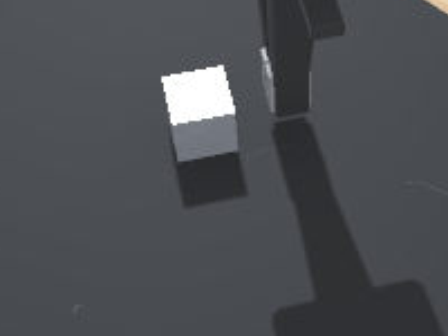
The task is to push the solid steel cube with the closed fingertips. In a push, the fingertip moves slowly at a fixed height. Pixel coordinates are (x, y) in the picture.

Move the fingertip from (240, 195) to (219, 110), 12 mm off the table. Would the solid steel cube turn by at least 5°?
Yes.

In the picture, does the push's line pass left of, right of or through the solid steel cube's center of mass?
Right of it

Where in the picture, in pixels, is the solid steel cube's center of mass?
(200, 114)

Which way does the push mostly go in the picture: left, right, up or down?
up
